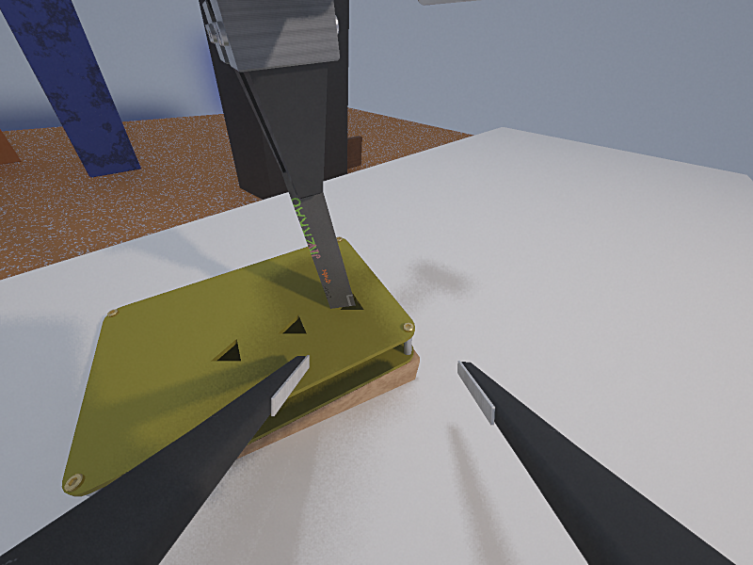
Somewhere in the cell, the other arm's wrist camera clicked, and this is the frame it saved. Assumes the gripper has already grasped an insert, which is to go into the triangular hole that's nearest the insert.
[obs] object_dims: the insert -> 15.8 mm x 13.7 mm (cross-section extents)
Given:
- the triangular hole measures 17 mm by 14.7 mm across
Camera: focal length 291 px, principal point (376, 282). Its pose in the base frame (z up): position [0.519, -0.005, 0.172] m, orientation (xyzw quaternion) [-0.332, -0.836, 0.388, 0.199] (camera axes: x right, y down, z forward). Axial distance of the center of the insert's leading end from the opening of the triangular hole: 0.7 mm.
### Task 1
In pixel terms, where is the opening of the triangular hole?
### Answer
(351, 303)

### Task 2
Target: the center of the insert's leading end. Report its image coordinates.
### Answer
(343, 302)

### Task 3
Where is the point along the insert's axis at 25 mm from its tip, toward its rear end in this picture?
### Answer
(333, 270)

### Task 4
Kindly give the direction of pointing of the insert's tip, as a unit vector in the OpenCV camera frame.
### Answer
[0.16, 0.77, 0.62]

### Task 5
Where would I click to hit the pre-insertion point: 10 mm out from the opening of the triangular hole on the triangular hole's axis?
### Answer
(349, 292)

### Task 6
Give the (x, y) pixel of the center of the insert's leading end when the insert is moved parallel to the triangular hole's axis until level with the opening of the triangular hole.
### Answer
(343, 302)

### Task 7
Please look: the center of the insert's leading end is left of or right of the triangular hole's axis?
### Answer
Left

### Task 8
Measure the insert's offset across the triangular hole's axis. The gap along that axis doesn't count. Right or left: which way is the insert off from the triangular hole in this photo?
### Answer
It's off to the left.

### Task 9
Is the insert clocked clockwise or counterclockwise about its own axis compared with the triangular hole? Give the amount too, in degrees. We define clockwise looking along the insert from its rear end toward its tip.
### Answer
4° counterclockwise

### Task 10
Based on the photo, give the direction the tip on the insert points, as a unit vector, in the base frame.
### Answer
[-0.17, 0.16, -0.97]

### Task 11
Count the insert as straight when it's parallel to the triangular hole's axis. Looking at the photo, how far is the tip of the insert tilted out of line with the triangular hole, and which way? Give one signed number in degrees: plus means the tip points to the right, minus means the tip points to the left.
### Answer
5°

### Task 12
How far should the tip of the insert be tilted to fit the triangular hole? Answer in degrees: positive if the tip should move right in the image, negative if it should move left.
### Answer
-5°

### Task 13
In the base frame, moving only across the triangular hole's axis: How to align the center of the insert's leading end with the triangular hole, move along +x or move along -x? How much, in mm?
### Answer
3 mm -x

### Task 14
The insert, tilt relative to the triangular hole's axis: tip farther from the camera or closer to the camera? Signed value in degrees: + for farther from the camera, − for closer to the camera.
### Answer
-5

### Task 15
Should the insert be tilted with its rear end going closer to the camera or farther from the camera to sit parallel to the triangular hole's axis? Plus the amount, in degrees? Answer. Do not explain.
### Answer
5° closer

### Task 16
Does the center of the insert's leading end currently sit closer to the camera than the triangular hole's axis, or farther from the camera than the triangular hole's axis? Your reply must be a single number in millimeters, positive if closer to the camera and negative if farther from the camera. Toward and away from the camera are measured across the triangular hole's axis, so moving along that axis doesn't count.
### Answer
-2

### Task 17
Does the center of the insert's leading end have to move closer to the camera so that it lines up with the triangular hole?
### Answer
Yes

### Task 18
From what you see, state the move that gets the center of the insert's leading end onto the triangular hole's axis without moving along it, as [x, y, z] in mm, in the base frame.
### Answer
[-2.5, 4.2, 0.5]

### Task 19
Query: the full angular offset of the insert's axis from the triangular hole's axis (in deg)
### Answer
7
